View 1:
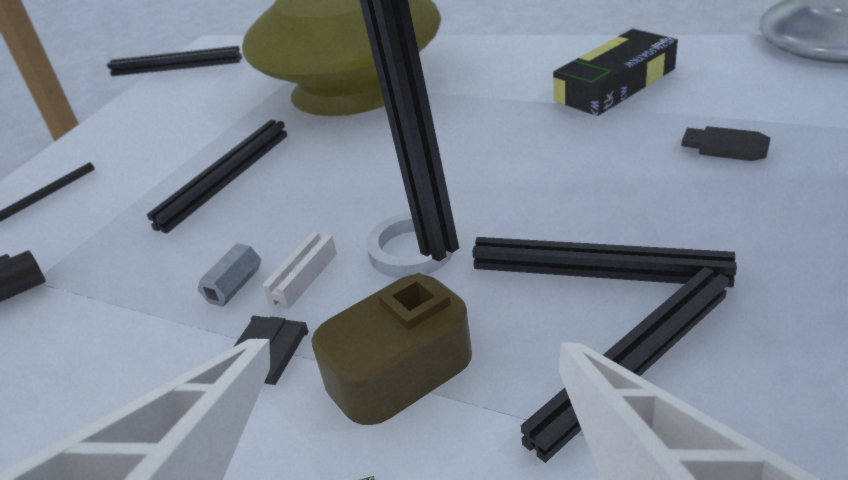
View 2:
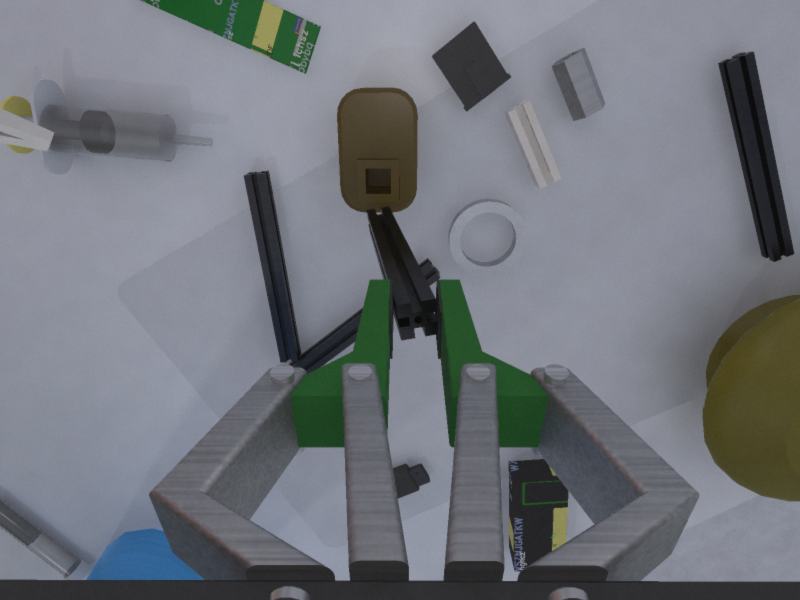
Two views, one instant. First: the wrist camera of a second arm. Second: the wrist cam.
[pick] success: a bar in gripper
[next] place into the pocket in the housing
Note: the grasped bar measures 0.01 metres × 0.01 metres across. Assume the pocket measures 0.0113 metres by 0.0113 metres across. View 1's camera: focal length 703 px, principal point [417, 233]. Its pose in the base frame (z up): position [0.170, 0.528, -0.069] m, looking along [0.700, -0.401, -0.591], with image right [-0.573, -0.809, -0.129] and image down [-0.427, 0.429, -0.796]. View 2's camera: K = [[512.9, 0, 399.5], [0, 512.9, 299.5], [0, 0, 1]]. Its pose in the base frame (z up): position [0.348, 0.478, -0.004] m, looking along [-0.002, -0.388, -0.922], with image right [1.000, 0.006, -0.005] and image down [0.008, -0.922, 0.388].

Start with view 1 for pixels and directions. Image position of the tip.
[439, 251]
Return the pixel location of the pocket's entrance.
[413, 295]
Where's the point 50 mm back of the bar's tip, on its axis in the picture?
[410, 121]
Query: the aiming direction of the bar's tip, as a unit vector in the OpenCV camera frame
[0.20, 0.85, 0.49]
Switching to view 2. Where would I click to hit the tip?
[379, 219]
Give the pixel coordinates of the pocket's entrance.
[378, 181]
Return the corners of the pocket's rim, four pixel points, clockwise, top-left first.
[365, 168], [390, 168], [391, 194], [365, 194]
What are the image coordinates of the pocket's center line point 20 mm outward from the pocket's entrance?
[376, 189]
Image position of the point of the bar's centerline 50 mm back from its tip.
[393, 254]
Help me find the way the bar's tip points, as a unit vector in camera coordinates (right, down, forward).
[-0.13, -0.39, 0.91]
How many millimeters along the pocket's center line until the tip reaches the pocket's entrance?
12 mm
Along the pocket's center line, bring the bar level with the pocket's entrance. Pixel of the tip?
[380, 213]
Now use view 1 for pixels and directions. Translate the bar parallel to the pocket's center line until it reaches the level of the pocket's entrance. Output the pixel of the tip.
[443, 276]
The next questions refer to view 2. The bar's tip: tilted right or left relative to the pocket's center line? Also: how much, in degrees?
left, 8°
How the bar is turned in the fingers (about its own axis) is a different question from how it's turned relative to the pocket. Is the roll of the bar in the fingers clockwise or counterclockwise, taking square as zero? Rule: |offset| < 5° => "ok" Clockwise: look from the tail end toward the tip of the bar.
counterclockwise
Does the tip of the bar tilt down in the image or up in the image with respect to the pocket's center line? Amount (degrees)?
0°
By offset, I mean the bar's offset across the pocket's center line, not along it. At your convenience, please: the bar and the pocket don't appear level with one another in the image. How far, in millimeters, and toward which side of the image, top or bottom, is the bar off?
Toward the bottom, 14 mm
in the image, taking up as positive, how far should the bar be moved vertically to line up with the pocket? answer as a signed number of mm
+14 mm
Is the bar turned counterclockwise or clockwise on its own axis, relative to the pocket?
counterclockwise
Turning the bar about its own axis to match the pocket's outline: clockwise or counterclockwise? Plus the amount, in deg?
clockwise, 7°
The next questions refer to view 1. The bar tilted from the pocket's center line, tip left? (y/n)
no
